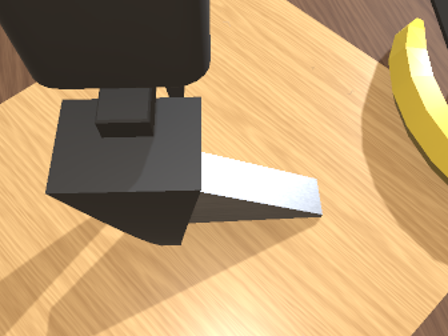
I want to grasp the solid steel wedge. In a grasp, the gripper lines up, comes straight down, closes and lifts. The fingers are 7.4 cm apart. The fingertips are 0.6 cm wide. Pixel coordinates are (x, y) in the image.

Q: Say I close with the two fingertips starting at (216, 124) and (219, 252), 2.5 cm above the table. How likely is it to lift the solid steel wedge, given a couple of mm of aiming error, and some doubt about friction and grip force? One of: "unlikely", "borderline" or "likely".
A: likely
